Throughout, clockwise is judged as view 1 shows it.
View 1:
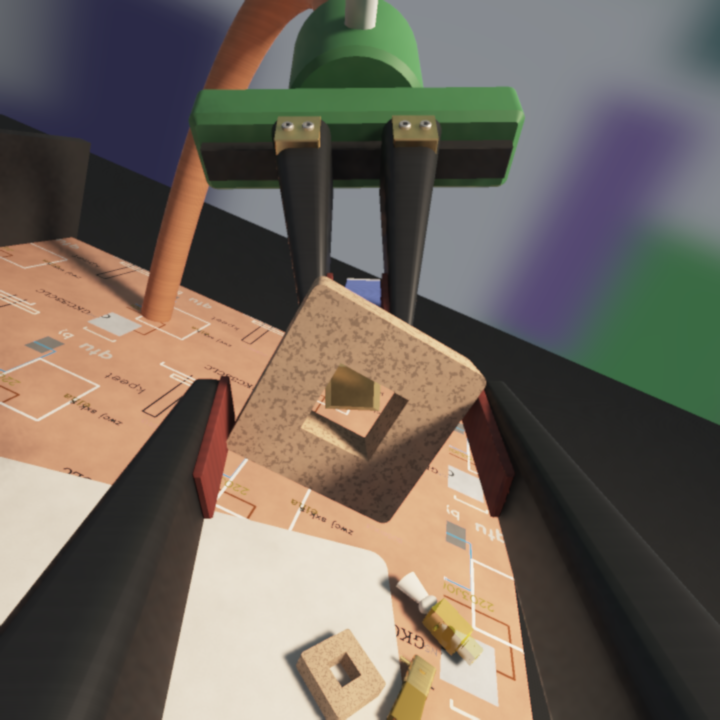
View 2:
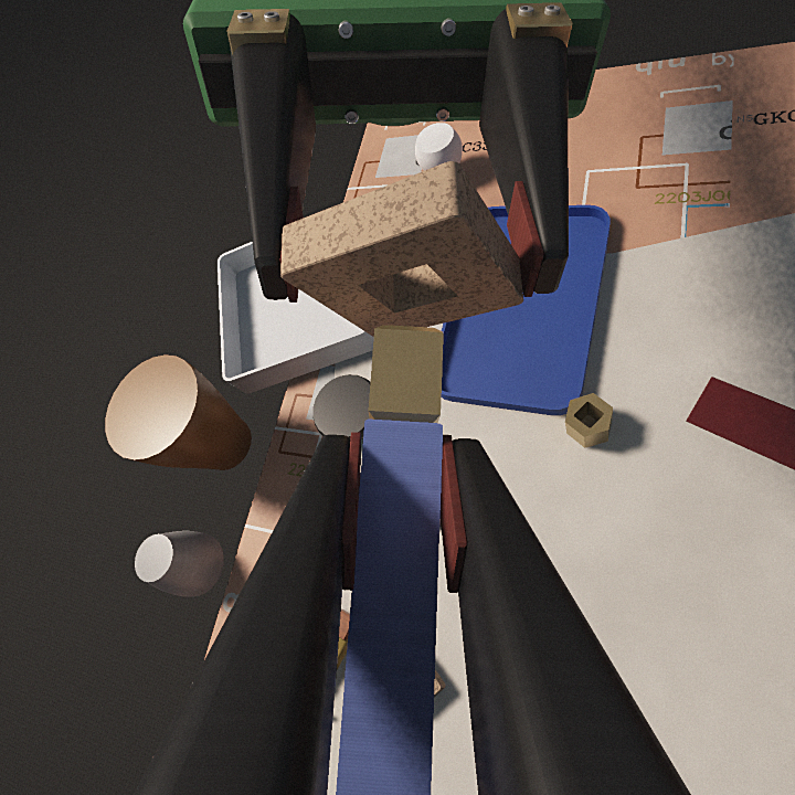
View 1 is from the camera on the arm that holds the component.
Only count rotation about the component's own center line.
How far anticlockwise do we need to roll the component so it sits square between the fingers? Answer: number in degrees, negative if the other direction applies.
29.3
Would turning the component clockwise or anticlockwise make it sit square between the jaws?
anticlockwise
